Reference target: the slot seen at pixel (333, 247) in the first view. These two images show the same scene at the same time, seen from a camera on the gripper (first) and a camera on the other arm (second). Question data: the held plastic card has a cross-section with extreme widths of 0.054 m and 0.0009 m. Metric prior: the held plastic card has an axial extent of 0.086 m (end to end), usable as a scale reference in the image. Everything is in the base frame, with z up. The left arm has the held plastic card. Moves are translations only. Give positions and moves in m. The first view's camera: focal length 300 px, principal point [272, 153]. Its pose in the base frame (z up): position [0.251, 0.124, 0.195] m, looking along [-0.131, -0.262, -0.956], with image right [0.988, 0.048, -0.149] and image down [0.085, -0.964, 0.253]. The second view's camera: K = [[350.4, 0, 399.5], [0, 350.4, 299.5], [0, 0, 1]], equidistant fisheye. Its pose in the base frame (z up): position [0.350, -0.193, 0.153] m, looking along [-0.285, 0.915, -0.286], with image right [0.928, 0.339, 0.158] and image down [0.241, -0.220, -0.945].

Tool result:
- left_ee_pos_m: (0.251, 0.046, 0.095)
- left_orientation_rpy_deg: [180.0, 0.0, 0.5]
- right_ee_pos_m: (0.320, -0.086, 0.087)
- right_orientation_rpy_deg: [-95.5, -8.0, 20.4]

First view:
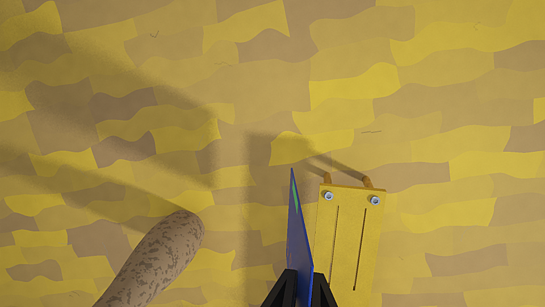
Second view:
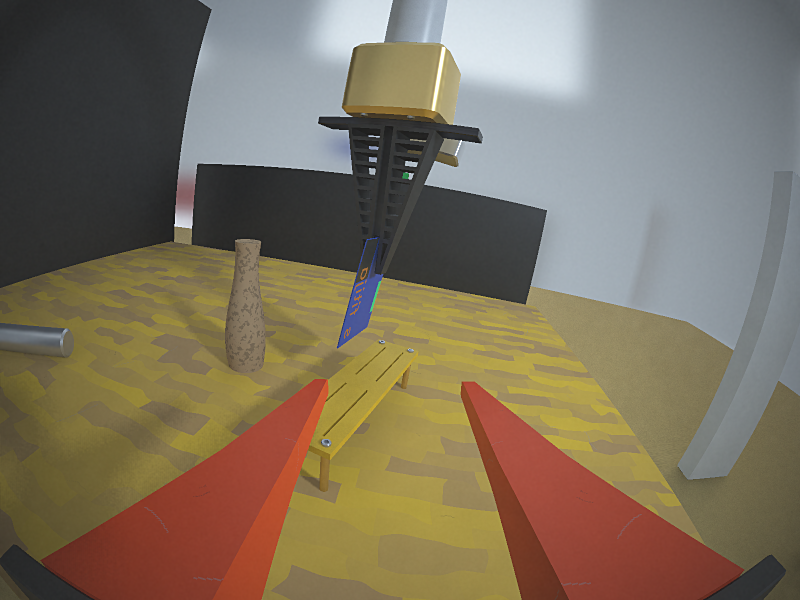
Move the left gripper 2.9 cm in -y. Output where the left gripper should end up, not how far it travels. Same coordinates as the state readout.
(0.251, 0.017, 0.095)
